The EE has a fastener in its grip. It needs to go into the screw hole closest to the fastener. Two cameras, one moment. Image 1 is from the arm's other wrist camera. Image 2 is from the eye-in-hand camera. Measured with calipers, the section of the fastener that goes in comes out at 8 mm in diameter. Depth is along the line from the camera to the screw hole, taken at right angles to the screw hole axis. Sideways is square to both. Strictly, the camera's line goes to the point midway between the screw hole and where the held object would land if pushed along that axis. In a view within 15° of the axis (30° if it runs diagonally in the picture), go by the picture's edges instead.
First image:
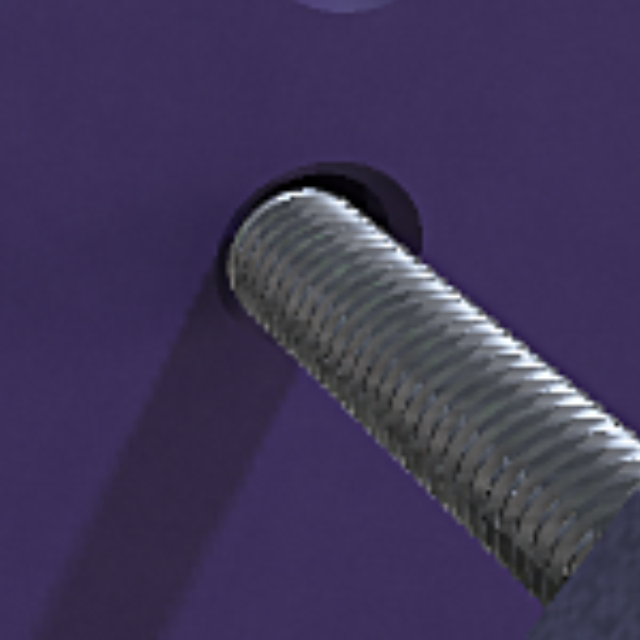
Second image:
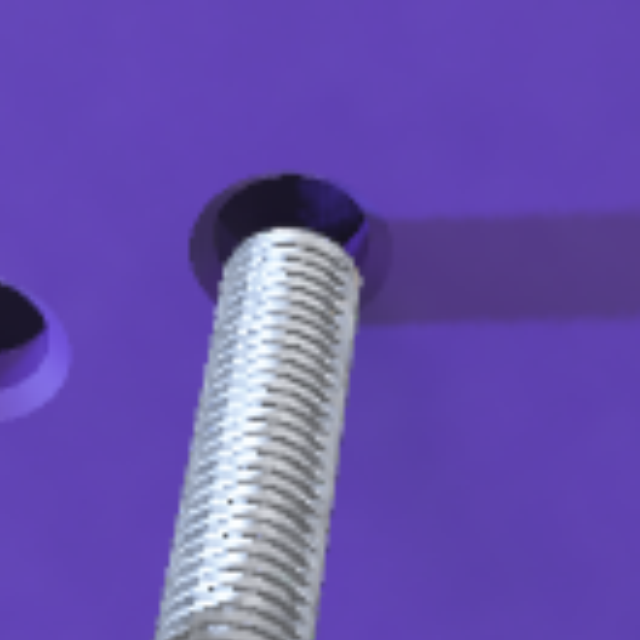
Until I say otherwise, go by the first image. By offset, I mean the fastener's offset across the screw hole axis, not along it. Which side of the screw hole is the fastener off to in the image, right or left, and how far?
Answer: Left, 0.9 mm
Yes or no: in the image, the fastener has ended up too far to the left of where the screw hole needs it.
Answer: Yes
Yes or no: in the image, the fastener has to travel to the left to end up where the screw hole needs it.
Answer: No
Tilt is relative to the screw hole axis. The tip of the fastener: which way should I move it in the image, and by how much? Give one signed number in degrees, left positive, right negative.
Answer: -5°
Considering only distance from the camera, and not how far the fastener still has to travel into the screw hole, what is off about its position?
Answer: It is too close to the camera
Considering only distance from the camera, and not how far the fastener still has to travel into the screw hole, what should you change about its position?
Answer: Move it farther from the camera
